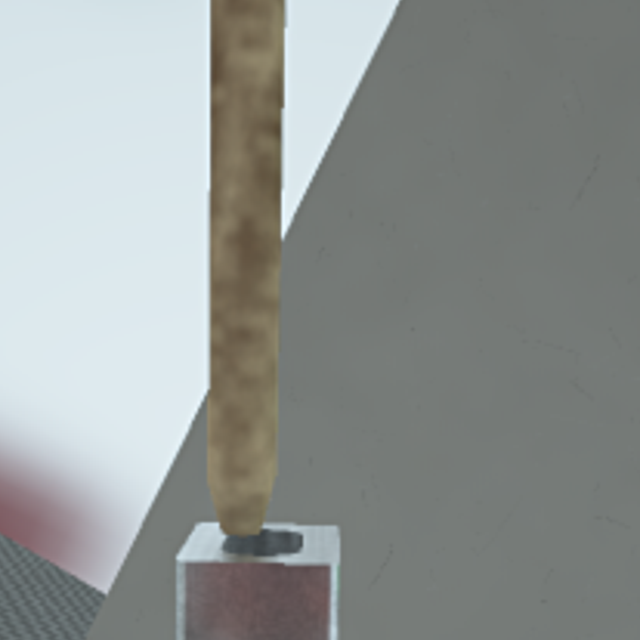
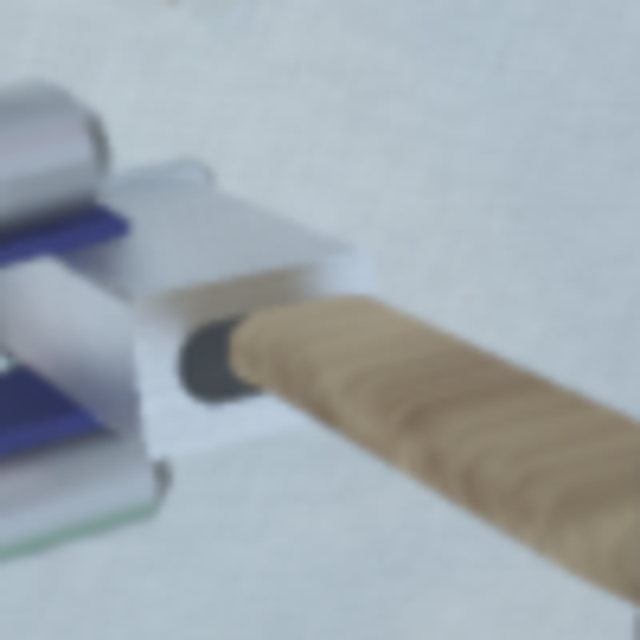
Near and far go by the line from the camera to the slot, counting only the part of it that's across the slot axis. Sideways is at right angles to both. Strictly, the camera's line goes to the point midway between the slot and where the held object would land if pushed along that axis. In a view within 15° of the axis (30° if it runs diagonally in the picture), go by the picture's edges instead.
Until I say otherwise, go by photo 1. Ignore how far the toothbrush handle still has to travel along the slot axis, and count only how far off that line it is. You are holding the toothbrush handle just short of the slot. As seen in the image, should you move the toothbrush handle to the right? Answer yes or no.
Yes
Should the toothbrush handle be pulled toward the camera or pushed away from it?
pulled
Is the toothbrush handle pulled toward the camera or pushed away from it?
pushed
